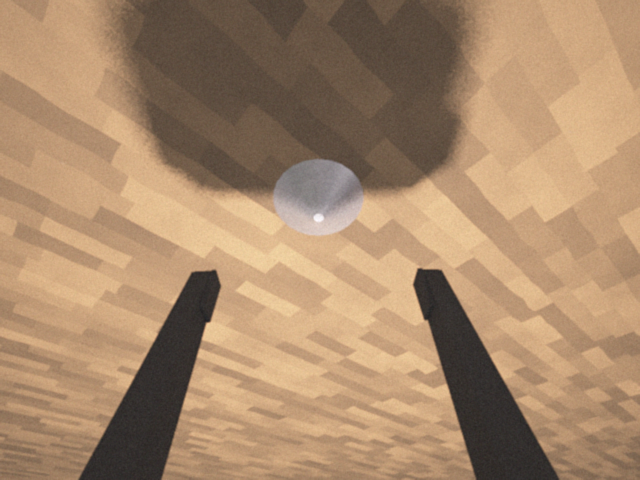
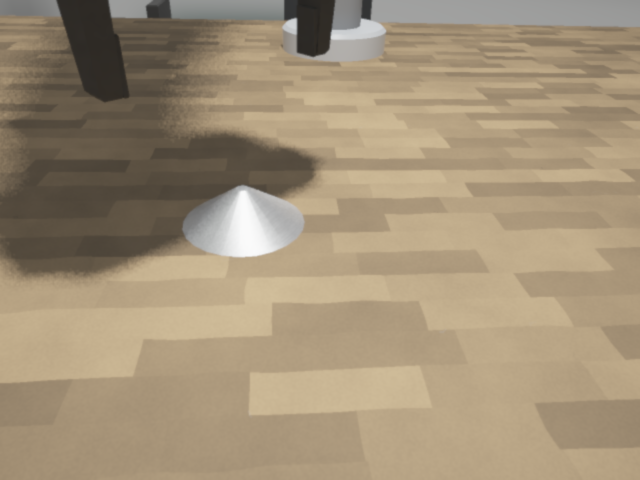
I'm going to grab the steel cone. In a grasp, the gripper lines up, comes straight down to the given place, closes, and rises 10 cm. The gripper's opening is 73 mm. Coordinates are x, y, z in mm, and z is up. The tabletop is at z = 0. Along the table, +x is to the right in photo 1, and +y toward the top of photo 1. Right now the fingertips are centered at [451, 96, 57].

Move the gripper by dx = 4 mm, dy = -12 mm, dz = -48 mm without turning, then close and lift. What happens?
It slips out of the fingers as they lift.

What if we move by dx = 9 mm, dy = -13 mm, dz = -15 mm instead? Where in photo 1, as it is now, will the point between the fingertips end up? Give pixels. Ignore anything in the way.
[337, 272]

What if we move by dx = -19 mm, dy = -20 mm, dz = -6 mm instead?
[272, 297]

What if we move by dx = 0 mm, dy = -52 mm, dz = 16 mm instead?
[318, 382]

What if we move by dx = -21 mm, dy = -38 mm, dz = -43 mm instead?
[279, 265]

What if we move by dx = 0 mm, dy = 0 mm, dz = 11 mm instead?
[317, 299]

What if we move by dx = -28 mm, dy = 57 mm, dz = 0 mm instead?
[206, 125]

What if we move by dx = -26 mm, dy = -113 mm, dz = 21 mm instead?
[272, 443]
